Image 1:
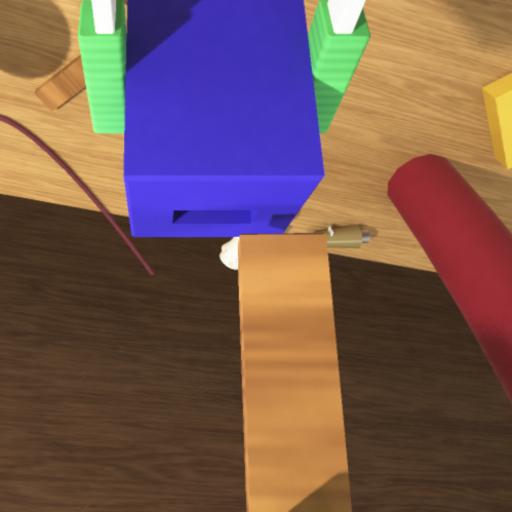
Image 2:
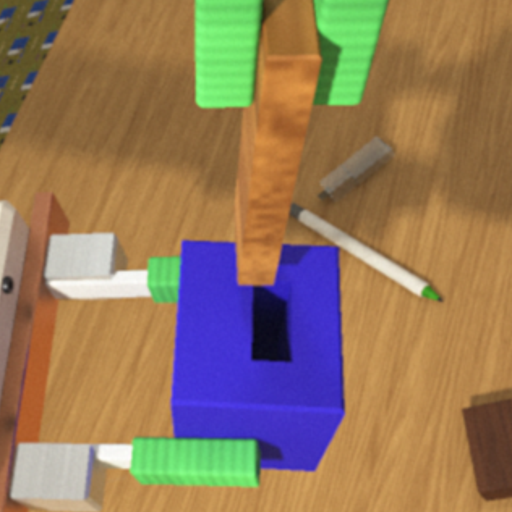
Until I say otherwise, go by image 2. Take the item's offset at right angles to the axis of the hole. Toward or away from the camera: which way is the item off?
Away from the camera

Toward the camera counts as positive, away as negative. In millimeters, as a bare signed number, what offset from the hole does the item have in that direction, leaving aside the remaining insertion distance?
-14.4

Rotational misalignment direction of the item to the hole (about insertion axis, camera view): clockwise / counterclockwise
counterclockwise

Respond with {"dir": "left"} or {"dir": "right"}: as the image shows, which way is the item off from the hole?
{"dir": "left"}

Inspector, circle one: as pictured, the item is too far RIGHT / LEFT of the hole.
Left

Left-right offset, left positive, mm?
6.9 mm
